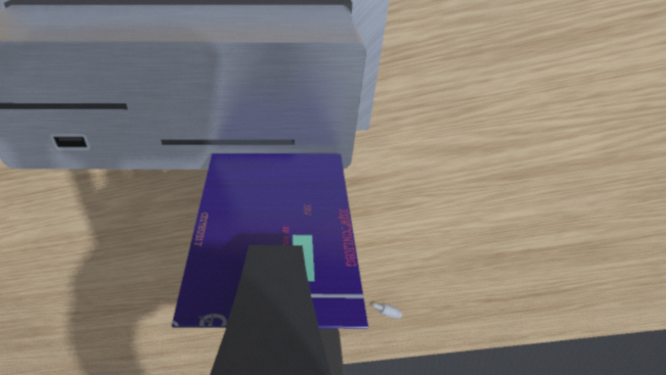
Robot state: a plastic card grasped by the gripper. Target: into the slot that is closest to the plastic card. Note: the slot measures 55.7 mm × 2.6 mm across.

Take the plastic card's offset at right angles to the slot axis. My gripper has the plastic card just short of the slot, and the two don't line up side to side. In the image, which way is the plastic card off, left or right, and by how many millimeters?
Right, 20.5 mm
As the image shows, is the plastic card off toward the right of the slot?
Yes
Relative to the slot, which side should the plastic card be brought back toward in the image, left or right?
Left
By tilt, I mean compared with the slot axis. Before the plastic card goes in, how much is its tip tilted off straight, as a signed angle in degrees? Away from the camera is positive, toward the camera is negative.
-2°
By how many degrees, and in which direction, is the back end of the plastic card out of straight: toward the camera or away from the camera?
2°, away from the camera
